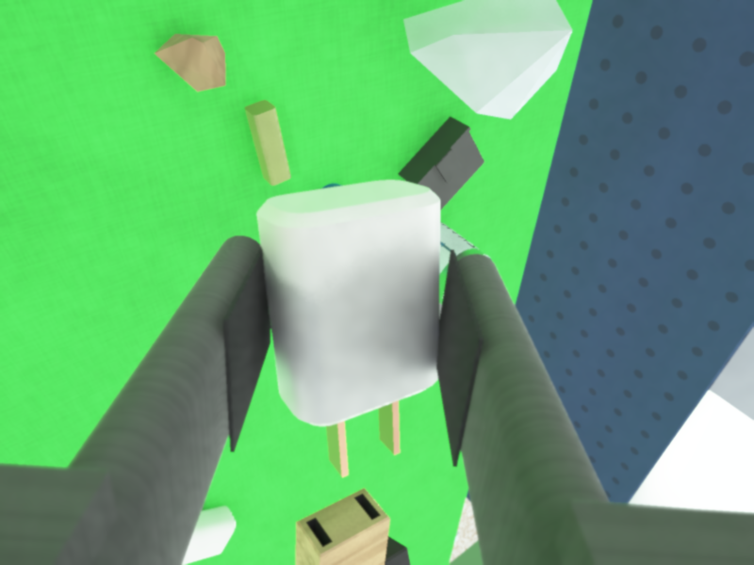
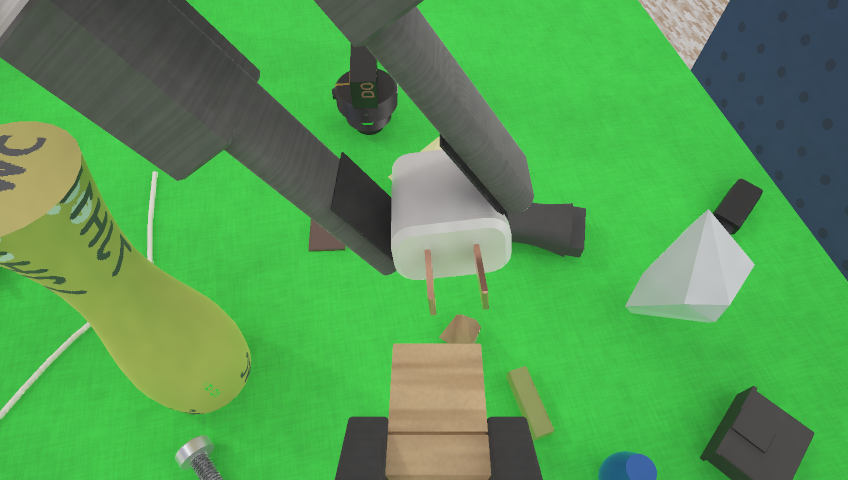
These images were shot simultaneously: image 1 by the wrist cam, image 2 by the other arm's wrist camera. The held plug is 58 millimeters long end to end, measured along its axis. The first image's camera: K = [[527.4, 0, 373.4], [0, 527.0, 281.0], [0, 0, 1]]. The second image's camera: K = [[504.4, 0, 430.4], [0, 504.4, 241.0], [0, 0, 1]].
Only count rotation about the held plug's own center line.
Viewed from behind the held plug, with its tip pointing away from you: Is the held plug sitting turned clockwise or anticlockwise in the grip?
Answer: Anticlockwise
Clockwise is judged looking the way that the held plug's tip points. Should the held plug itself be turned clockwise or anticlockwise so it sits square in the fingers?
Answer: Clockwise
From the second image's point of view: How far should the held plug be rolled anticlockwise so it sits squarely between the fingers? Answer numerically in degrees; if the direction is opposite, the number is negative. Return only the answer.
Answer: +30
